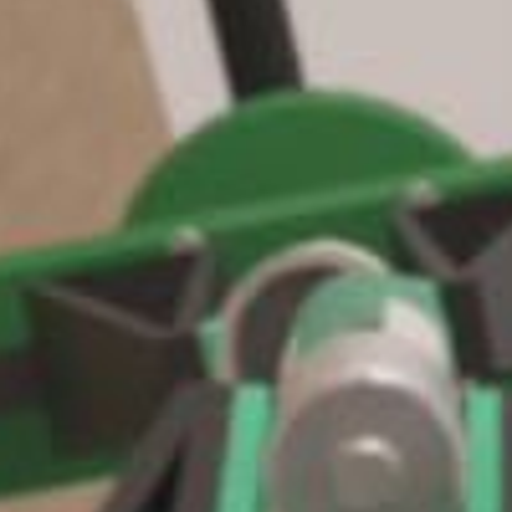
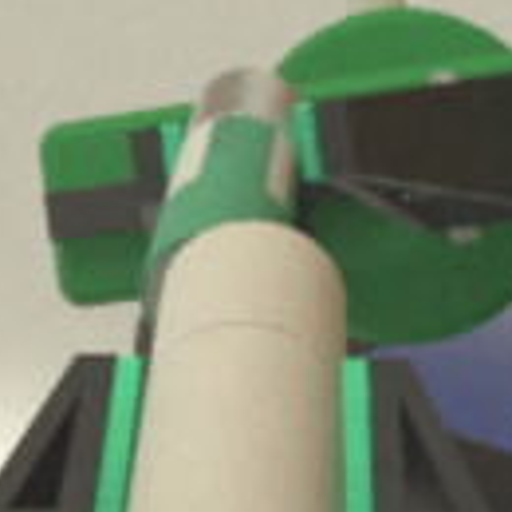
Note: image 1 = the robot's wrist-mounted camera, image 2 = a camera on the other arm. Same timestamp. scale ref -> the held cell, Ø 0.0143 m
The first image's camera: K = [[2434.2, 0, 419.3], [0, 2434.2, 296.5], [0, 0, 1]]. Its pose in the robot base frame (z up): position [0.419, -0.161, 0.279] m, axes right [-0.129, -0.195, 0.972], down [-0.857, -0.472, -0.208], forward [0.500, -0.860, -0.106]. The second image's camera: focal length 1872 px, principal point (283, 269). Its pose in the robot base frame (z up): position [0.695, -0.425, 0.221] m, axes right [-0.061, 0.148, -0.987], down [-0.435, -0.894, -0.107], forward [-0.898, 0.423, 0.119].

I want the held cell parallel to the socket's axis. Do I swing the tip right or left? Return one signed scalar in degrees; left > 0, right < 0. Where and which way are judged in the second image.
-3

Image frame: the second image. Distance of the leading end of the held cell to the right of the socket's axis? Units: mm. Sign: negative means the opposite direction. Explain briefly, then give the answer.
Tip at (208, 298), socket at (253, 299)
Gap along the axis ≈ 0.9 mm
Pushed straight in, it lands at (208, 303)
Its miss has a component of 44.5 px left
Scale that way ≈ 9.91 px/mm
Offset = 44.5 / 9.91 = 4.5 mm
So: -4.5

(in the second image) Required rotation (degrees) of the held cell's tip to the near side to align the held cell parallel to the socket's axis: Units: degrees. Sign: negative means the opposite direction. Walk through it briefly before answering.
Tip at (208, 298)
50 mm back along its center line: (249, 120)
If it were straight, that would be at (236, 76)
The difference has a component of 41.6 px to the far side
At about 7.2 px/mm, that's 41.6 / 7.2 = 5.8 mm
Its rear end leans asin(5.8 / 50) = 7° that way, so its tip points to the near side
So: -7
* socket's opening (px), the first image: (317, 351)
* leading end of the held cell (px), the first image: (369, 348)
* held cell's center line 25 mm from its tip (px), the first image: (367, 403)
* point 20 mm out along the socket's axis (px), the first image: (313, 363)
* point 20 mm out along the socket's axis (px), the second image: (262, 199)
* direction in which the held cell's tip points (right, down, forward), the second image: [-0.07, 0.43, -0.90]
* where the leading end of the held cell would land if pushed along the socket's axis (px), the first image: (368, 347)

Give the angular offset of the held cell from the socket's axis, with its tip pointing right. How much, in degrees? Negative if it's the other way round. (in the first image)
1
